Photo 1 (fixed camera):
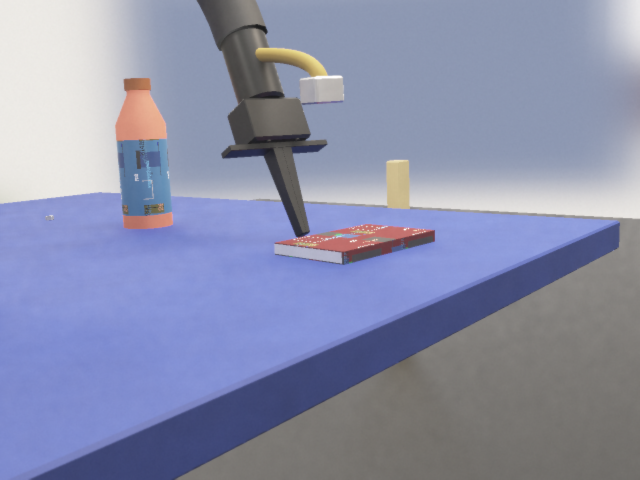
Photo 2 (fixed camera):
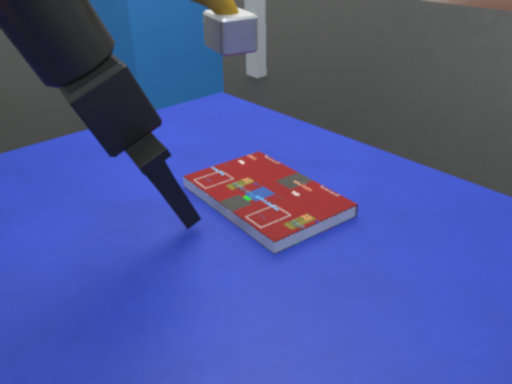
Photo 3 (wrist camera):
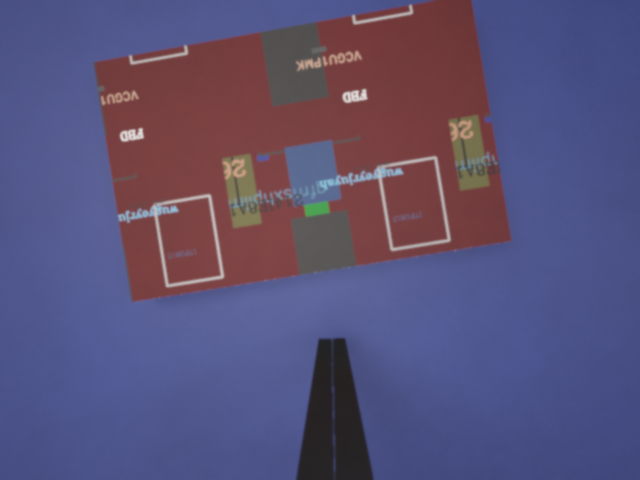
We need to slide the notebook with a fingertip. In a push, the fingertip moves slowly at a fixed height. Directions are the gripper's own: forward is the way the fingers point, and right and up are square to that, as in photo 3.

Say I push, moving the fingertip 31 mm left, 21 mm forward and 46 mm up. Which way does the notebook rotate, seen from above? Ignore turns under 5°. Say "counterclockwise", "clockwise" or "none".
clockwise

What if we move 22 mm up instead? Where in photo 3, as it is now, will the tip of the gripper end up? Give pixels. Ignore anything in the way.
(331, 296)

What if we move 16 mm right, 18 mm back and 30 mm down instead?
(382, 459)
